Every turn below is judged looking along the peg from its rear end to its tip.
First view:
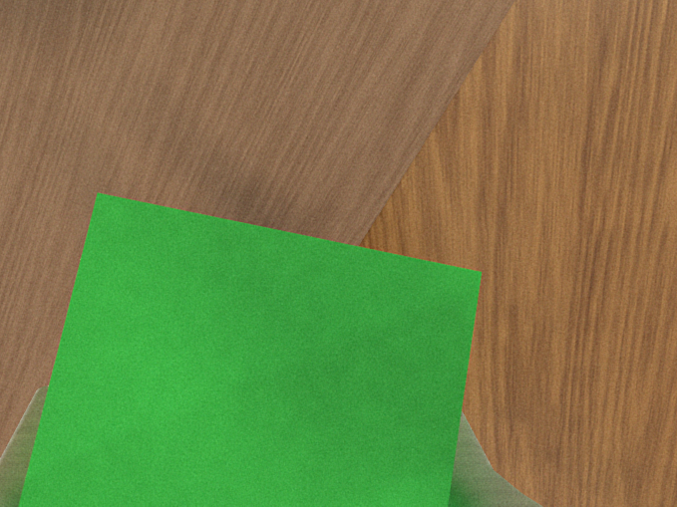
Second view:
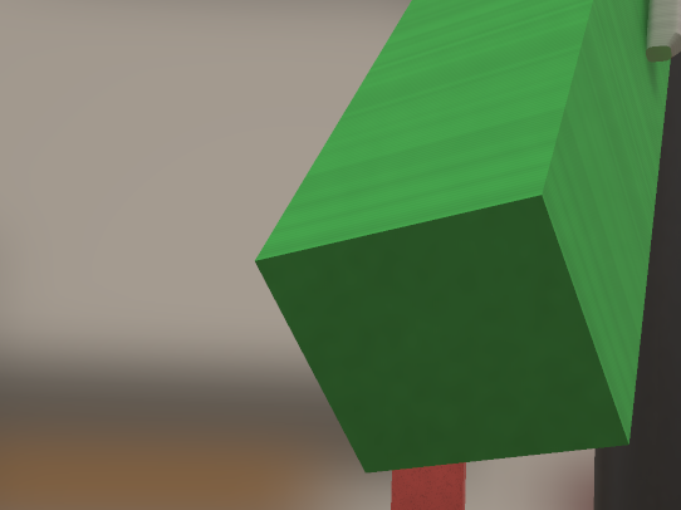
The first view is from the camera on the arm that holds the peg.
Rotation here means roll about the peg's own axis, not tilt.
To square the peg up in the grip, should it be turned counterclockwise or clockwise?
Counterclockwise
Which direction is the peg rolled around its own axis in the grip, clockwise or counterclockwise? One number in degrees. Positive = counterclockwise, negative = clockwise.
-12
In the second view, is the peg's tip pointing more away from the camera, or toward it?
Toward
